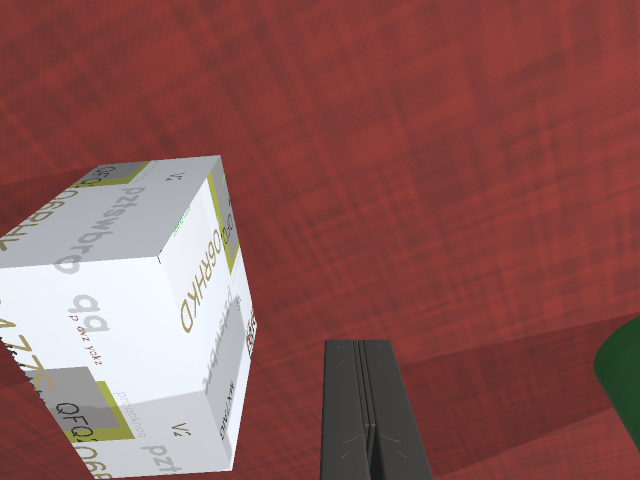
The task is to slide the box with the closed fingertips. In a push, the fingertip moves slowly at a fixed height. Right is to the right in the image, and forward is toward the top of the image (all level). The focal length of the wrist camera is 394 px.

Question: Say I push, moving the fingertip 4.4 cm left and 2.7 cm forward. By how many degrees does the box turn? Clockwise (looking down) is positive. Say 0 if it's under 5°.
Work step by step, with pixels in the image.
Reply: The push goes from [355, 363] to [138, 270].
In the image, it goes mostly left.
The center of mass is at [161, 308]. Projected to the push's height, it's at [134, 362].
The push's line passes above the center of mass.
Pushing left, above the center of mass, turns it counterclockwise.
Answer: -25

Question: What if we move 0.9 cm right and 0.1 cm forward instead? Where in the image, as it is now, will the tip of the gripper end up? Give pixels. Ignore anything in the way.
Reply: [396, 359]
